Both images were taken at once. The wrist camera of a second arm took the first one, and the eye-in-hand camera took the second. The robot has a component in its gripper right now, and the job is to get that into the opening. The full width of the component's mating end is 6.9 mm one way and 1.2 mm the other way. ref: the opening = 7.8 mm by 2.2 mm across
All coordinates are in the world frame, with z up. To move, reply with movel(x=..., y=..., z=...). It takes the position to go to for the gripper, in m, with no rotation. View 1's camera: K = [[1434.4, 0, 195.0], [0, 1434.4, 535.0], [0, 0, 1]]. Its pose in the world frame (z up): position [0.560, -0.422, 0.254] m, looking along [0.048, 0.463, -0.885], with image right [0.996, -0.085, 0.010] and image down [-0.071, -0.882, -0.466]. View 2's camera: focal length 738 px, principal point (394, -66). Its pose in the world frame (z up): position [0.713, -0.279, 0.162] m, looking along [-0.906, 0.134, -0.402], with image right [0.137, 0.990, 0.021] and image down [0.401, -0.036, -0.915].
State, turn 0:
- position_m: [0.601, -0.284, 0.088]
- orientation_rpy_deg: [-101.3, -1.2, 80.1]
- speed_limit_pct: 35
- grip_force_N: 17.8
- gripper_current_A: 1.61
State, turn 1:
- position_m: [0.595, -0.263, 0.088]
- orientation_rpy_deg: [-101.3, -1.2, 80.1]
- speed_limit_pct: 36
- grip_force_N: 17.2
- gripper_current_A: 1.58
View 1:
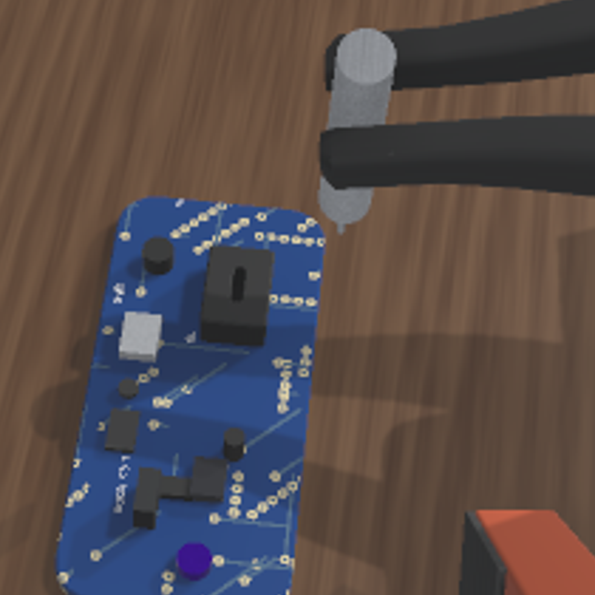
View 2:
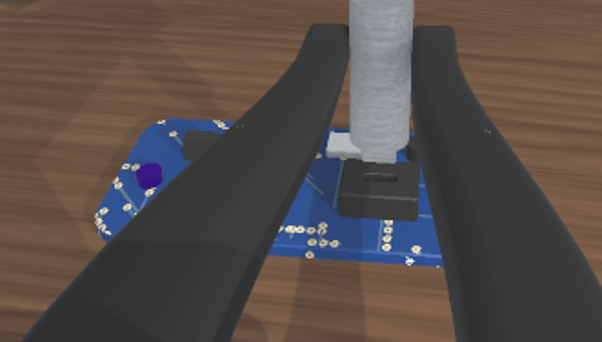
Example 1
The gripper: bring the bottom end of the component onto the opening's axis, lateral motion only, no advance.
movel(x=0.578, y=-0.260, z=0.088)

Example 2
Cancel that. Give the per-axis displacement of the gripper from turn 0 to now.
[-0.006, 0.021, 0.000]

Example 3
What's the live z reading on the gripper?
0.088
